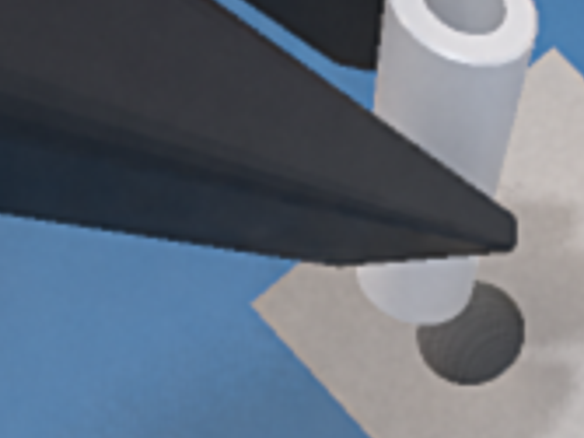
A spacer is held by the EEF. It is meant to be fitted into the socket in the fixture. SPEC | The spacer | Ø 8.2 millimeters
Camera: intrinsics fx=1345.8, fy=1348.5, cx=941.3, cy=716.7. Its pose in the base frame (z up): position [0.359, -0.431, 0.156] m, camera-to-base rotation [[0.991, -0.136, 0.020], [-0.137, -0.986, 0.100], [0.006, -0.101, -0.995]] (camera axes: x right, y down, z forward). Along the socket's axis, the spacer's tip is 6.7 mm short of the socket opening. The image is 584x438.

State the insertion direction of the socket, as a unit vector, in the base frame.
[0.00, 0.00, -1.00]
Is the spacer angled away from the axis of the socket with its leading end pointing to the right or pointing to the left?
Left
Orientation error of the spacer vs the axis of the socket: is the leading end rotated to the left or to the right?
Left
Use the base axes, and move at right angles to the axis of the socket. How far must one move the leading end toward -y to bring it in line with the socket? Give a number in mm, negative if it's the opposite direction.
2.1
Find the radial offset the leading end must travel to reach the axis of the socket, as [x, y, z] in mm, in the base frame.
[1.7, -2.1, 0.0]
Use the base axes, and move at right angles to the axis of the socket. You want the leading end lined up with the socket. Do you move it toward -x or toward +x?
+x
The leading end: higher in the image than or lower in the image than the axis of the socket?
Higher
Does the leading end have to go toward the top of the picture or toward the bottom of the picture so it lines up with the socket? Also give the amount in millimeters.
1.8 mm down
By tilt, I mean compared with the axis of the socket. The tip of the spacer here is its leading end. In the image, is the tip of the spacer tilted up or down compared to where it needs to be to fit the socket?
down
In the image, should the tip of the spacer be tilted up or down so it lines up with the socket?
up
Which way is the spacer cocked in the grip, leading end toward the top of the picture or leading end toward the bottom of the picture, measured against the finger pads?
Down
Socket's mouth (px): [470, 333]
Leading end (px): [415, 275]
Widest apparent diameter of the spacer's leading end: 120 px
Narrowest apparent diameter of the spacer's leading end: 92 px
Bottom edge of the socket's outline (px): [468, 385]
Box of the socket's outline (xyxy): [416, 281, 524, 385]
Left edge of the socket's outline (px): [416, 332]
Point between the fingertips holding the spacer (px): [433, 145]
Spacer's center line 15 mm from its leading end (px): [437, 149]
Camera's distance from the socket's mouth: 11.9 cm
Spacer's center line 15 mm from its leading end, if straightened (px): [325, 176]
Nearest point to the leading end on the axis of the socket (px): [440, 298]
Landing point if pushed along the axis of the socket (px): [446, 311]
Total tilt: 28.0°
